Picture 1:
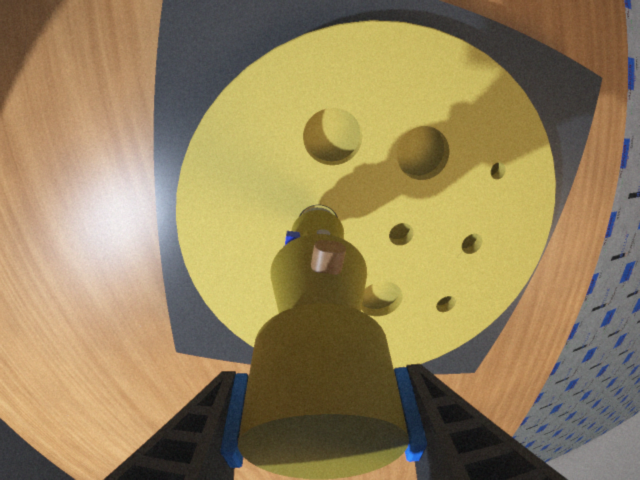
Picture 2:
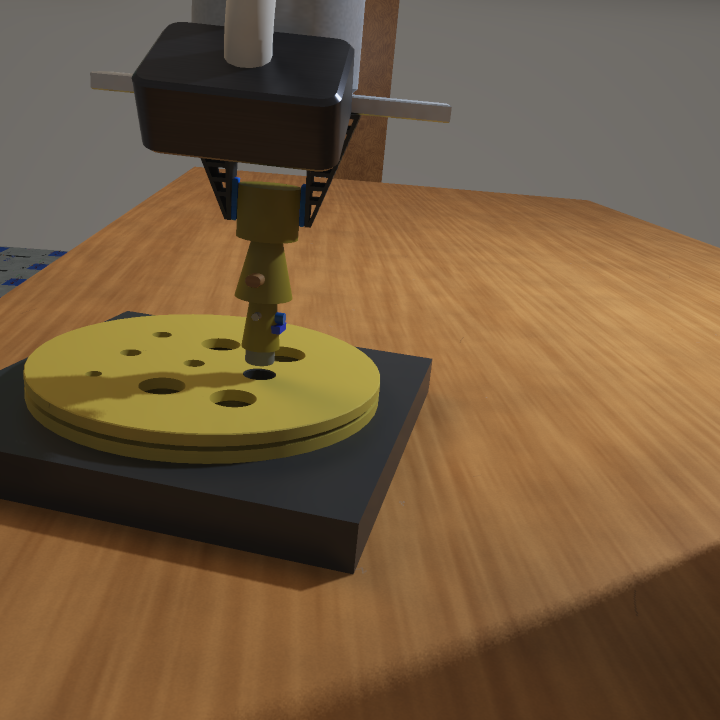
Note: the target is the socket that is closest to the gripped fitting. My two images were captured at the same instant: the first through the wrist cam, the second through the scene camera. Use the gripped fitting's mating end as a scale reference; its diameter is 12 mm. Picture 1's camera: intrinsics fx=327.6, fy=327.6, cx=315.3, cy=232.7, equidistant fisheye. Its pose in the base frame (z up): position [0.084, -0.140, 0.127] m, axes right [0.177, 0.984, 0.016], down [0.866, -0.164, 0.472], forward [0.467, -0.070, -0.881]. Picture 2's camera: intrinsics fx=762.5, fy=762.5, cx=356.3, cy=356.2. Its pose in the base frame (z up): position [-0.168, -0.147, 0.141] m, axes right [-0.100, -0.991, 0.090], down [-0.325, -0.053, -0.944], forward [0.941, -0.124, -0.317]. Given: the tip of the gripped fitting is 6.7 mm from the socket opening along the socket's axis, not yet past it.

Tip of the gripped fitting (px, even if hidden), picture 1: (317, 224)
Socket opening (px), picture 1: (318, 223)
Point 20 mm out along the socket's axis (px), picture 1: (319, 255)
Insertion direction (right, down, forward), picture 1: [-0.02, -0.47, 0.88]
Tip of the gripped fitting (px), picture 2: (259, 361)
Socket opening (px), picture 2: (259, 374)
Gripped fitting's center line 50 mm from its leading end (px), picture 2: (267, 240)
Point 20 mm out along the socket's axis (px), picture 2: (261, 328)
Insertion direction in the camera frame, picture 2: [-0.09, 0.94, 0.32]
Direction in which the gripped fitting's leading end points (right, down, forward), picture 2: [-0.10, 0.94, 0.31]
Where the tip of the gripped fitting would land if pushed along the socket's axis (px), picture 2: (258, 376)
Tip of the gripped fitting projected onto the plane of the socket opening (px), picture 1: (316, 214)

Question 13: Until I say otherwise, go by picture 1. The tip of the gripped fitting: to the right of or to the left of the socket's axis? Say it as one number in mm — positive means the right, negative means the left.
0

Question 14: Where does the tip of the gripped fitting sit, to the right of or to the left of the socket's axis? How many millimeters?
0 mm

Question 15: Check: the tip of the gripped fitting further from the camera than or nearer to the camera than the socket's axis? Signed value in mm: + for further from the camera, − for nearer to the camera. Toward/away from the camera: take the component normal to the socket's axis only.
-3

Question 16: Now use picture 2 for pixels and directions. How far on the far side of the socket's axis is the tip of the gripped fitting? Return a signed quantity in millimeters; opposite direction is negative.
-3

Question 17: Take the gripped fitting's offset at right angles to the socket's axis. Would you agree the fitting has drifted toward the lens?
Yes
